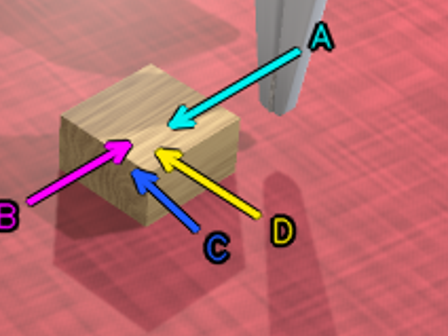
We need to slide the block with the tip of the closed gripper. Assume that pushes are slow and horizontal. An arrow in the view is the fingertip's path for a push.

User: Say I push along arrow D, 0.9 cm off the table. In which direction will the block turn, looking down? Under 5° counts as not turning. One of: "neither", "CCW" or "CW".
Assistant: neither
